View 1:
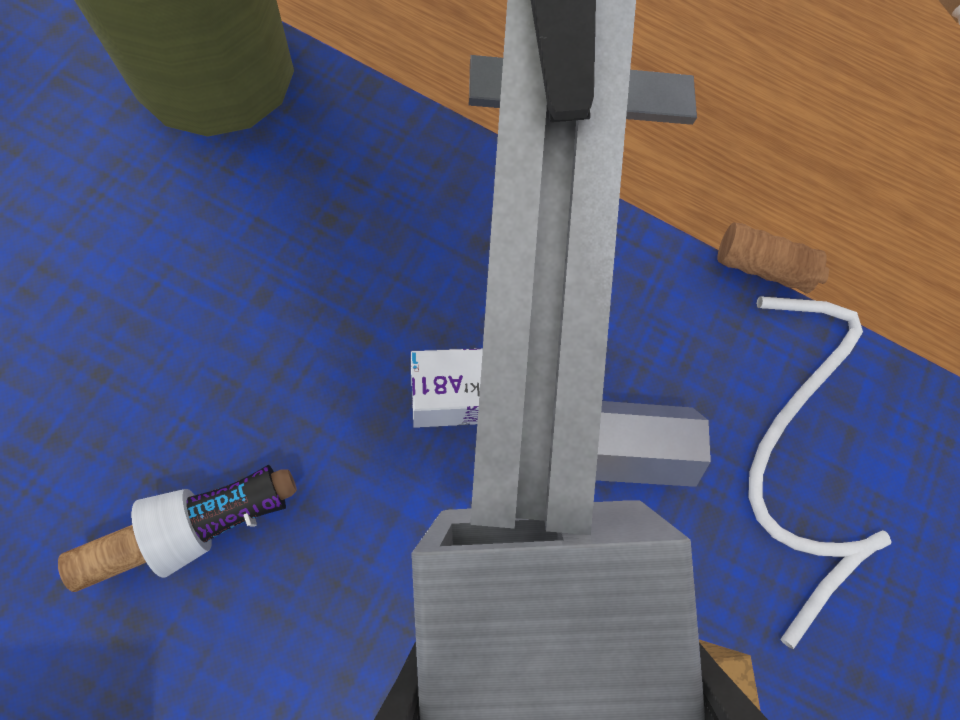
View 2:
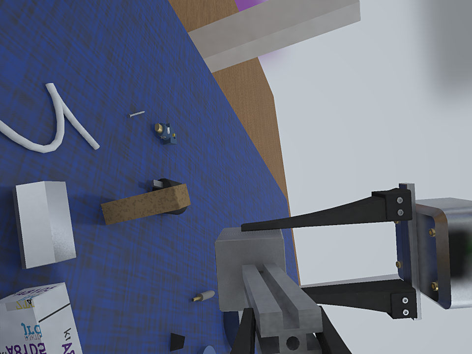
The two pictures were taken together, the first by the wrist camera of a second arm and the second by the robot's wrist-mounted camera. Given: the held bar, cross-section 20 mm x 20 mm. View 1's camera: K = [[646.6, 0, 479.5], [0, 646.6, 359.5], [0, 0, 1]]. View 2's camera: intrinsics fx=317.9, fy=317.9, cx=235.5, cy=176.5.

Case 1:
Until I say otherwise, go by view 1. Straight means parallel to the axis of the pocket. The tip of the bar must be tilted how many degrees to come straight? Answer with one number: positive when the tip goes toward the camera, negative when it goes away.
+8°
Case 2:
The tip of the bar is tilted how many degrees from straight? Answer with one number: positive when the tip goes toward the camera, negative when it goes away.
-8°
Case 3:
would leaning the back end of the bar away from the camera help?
yes
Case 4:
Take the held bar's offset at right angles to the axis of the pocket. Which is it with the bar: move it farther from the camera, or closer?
Move it closer to the camera, 1.8 mm.
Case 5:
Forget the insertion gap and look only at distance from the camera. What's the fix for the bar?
Move it toward the camera.
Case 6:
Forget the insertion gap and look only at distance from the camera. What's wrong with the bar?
Too far from the camera.
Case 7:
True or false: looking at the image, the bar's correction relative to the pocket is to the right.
False
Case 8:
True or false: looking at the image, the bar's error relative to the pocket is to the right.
True
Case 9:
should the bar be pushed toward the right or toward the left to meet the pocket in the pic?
toward the left
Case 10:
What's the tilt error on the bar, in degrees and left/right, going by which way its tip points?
8° left
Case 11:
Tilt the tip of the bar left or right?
Right
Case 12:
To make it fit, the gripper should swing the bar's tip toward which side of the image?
Right
